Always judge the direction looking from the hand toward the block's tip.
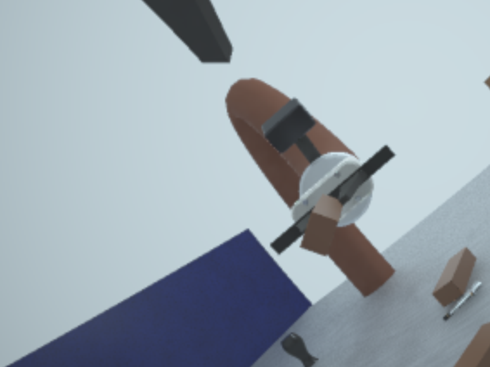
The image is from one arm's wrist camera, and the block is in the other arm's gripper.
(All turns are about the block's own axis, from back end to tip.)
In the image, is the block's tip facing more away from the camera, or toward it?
Toward

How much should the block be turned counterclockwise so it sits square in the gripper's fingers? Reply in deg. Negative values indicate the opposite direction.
29
